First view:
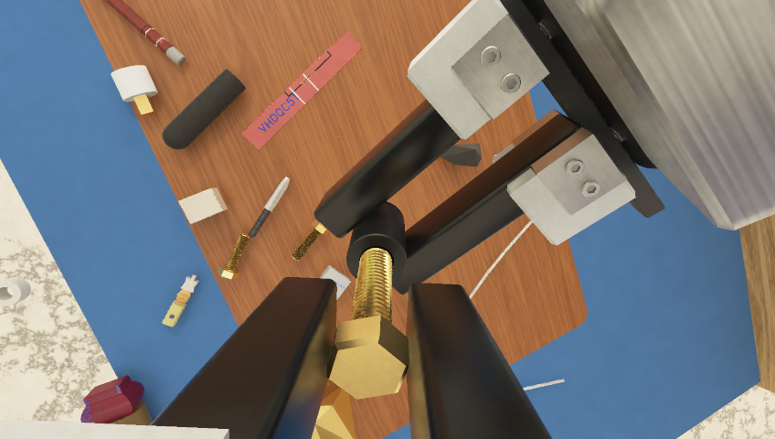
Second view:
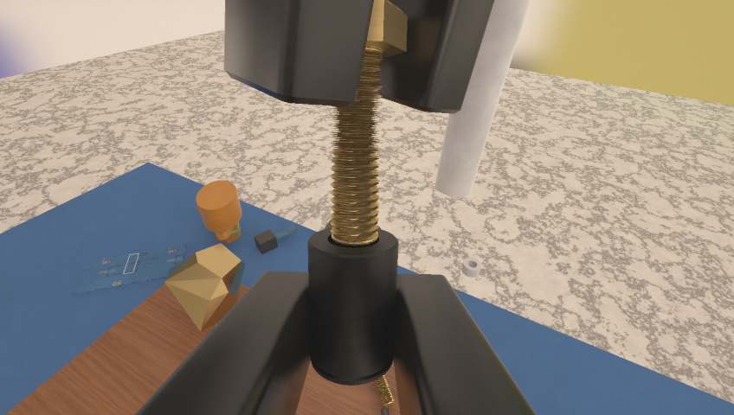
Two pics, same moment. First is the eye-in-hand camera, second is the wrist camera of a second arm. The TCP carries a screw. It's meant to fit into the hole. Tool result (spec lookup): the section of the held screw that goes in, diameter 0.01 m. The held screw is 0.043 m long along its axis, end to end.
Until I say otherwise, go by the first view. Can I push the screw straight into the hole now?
Yes. It's lined up and straight, so push it straight in.
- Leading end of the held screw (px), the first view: (376, 261)
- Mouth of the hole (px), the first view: (376, 261)
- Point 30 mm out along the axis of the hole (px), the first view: (370, 328)
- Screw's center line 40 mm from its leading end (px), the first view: (367, 362)
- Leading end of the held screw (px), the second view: (354, 237)
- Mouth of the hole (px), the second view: (353, 238)
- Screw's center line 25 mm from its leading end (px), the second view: (355, 112)
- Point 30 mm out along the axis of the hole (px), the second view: (355, 85)
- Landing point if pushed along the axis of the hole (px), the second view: (354, 238)
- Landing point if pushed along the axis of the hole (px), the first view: (376, 260)

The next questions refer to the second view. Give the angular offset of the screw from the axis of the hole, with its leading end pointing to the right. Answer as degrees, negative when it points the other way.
0
